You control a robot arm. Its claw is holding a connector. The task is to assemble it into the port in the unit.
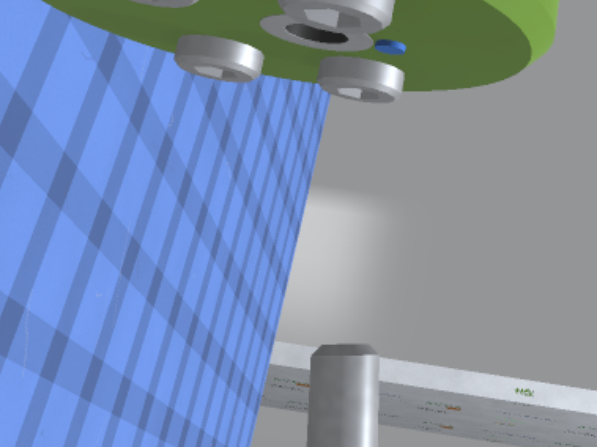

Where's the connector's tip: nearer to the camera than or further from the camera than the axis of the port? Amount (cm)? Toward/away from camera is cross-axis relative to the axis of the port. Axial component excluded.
nearer, 0.1 cm

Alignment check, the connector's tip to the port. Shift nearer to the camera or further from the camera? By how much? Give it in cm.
further, 0.1 cm

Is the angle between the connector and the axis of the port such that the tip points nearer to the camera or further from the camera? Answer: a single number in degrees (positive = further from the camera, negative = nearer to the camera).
3

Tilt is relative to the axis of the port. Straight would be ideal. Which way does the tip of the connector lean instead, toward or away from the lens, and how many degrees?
Away from the lens, 3°

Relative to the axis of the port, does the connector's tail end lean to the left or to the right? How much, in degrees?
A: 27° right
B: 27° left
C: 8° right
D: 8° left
C

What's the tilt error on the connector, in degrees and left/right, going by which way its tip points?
8° left

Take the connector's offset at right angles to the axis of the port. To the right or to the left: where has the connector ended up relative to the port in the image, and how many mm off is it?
To the right, 5 mm

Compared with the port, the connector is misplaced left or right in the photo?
Right
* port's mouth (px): [316, 33]
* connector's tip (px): [345, 344]
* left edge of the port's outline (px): [284, 27]
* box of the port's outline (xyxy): [284, 23, 348, 43]
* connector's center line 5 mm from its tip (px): [342, 439]
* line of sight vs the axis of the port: 75°
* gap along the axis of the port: 1.8 cm
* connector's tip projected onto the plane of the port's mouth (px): [397, 44]
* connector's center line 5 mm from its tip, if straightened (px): [329, 437]
